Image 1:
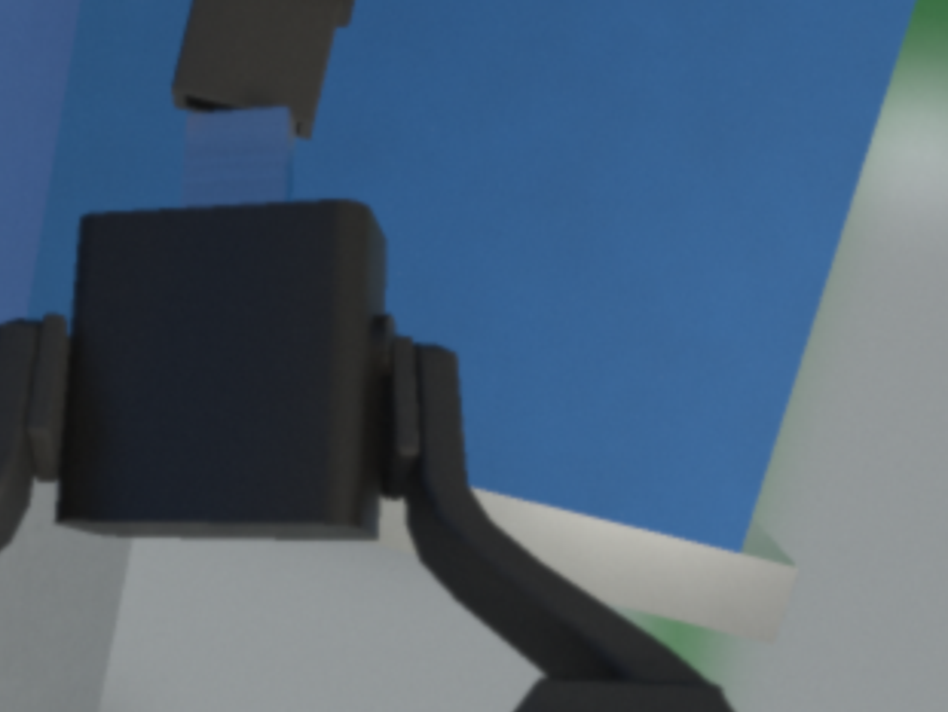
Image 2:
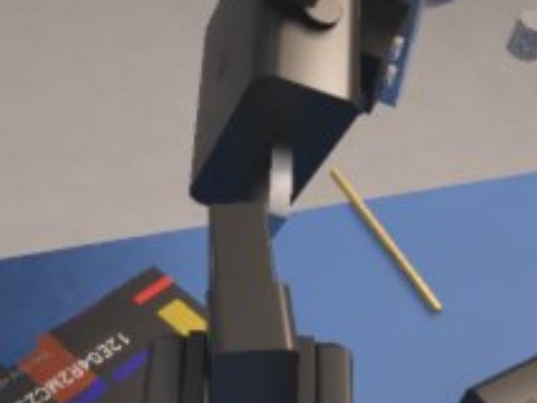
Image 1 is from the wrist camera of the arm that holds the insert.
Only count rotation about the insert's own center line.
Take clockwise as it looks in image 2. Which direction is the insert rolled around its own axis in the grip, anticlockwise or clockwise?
Clockwise
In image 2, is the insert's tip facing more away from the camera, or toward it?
Toward
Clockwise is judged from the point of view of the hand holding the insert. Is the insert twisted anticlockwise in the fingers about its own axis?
Yes
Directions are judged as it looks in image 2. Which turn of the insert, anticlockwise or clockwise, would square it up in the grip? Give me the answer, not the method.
Anticlockwise
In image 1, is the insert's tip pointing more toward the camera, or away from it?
Away
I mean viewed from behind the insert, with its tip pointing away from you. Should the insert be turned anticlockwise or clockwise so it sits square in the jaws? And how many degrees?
Clockwise, 19 degrees
